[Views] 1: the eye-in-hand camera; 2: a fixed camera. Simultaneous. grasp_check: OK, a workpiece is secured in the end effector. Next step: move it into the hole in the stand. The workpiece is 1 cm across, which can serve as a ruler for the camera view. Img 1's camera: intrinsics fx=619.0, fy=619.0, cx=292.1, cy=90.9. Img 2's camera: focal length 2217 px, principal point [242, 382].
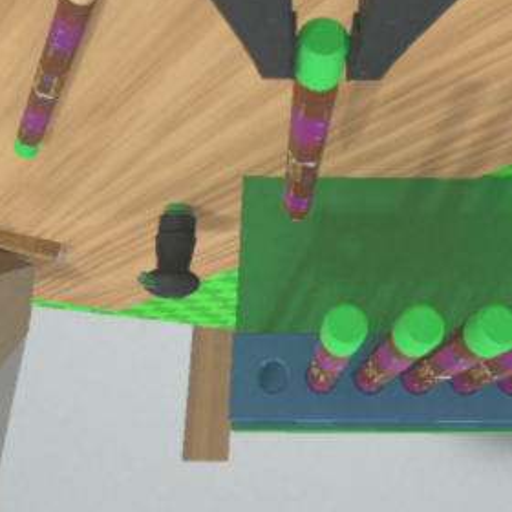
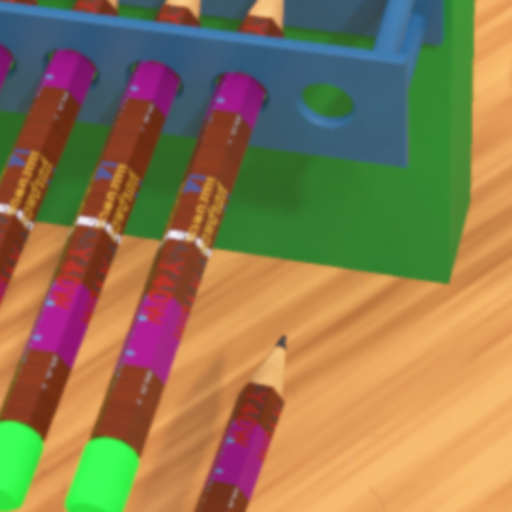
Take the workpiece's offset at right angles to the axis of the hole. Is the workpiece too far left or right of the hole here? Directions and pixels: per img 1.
right

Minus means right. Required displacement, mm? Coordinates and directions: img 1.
7.5 mm

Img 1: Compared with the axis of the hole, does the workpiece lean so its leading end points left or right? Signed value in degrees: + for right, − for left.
-1

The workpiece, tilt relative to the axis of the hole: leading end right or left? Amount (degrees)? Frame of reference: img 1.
Left, 1 degree

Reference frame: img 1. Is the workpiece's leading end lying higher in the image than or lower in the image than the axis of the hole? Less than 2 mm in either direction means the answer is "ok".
Higher

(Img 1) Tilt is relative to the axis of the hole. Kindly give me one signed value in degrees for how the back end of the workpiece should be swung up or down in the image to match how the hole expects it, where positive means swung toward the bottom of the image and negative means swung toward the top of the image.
-5°

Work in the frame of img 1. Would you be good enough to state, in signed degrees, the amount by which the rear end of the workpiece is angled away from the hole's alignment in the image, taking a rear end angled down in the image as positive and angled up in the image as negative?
+5°

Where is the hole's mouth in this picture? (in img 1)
[273, 375]

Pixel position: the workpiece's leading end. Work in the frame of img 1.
[294, 219]

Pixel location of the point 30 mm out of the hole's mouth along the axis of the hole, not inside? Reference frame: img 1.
[272, 365]

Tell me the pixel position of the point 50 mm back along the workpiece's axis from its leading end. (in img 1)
[300, 179]

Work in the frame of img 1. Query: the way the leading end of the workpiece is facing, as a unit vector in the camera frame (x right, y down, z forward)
[-0.04, 0.44, 0.90]

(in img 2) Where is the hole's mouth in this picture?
[325, 105]

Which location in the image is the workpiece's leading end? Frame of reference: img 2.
[284, 336]

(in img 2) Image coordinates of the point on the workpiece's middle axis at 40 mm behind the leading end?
[231, 480]

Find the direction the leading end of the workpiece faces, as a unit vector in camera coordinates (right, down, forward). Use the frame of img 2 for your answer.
[0.28, -0.72, 0.63]

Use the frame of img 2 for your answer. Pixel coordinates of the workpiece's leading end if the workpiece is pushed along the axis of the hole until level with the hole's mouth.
[302, 277]

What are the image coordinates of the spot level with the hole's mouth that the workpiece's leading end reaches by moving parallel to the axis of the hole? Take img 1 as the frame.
[293, 233]
